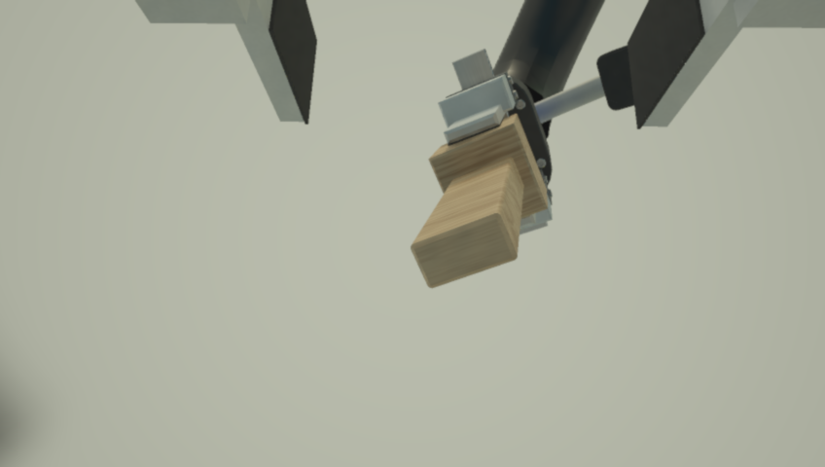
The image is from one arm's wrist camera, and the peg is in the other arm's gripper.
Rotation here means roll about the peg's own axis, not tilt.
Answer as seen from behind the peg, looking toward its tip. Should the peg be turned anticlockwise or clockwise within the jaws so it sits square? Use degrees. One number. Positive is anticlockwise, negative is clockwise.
2
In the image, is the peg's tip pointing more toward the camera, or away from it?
toward
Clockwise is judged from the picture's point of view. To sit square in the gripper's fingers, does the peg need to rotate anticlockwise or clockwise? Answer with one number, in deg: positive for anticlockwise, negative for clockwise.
-2
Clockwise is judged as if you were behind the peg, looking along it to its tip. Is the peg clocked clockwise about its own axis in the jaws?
yes
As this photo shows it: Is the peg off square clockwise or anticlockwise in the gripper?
anticlockwise
